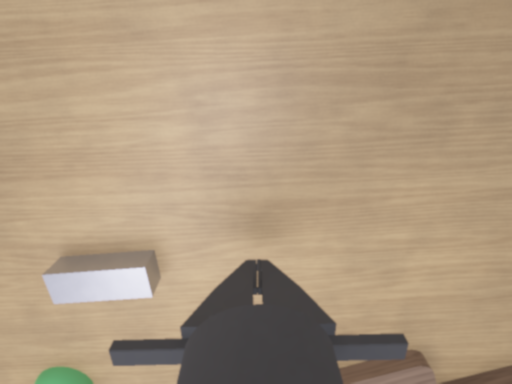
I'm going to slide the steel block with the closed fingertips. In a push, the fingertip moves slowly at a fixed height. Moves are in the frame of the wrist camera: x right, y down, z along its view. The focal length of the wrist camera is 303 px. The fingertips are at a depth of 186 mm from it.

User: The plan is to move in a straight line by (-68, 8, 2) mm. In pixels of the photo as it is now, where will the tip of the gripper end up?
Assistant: (147, 273)

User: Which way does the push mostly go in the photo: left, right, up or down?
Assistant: left

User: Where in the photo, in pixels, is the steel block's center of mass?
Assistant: (105, 276)

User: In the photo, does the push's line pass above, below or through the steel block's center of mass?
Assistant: Through it

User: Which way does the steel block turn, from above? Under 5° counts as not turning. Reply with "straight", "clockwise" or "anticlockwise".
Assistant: straight

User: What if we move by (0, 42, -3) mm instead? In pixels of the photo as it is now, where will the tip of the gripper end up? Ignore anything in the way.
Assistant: (257, 332)
